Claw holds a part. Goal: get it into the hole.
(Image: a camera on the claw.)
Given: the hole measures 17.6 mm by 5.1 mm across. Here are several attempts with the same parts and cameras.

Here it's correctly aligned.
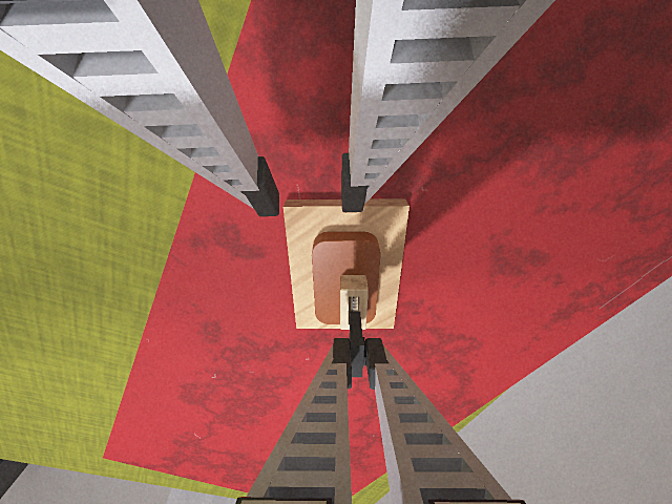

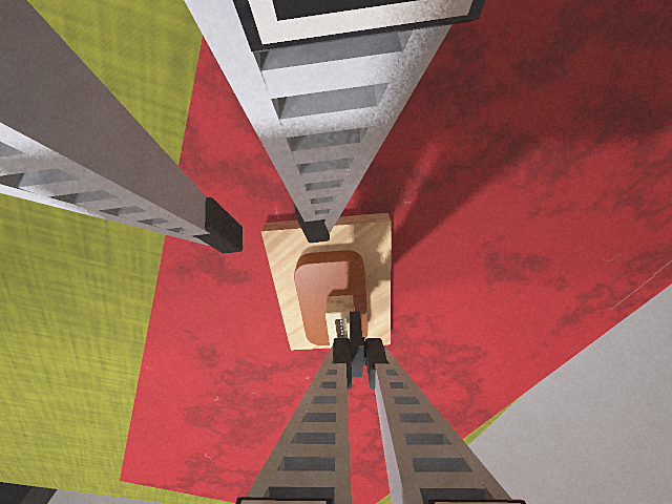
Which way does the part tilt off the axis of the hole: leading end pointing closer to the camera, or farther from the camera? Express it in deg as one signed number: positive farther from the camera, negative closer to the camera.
0

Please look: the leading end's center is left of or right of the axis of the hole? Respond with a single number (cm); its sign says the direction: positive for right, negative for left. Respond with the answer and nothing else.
+0.6
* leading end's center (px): [354, 325]

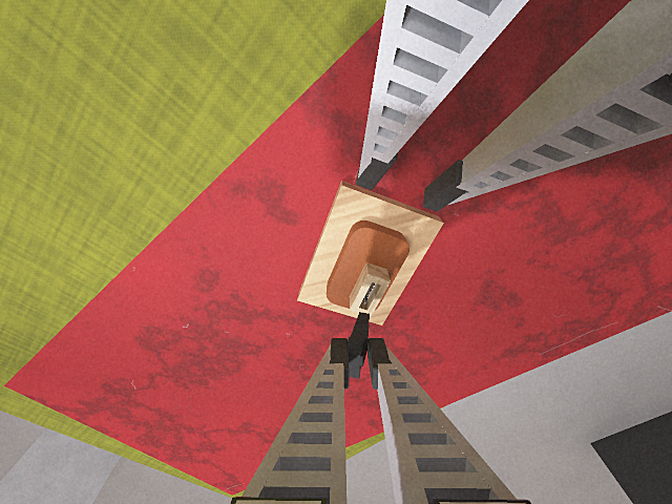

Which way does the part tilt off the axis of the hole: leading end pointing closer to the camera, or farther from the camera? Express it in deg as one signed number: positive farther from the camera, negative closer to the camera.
+6

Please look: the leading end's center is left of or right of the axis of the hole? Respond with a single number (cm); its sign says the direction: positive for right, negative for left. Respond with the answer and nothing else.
-0.5
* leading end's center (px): [363, 328]
